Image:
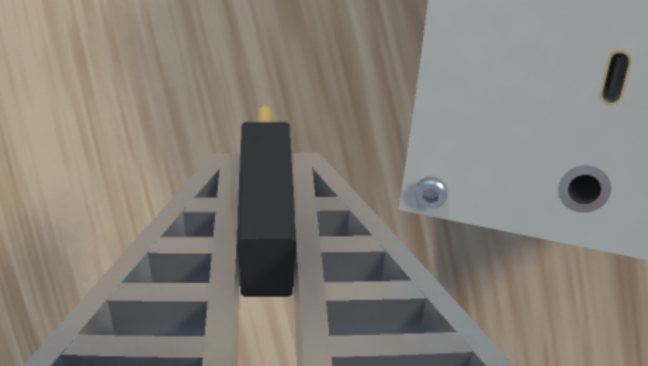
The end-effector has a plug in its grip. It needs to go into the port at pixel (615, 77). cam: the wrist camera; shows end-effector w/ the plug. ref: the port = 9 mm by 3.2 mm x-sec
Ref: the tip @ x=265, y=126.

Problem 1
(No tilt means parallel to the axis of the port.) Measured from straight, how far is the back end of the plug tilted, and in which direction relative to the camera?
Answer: 3°, away from the camera
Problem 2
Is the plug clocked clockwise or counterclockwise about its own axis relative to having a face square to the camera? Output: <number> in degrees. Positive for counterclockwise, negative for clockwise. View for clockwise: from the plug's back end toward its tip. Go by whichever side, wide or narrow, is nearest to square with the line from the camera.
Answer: 0
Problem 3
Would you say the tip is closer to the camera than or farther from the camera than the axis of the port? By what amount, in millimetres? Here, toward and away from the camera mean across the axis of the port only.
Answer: 20.8 mm farther
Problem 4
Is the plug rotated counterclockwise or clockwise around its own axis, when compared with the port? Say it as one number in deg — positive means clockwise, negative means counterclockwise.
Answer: -2
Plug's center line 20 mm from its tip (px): x=266, y=198
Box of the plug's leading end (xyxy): [258, 105, 272, 146]
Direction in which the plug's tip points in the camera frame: [0.01, -0.60, 0.80]
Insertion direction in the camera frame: [0.32, -0.51, 0.80]
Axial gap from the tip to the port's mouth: 7.7 mm
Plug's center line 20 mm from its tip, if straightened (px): x=224, y=185
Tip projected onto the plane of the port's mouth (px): x=278, y=107
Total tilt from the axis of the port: 19 deg
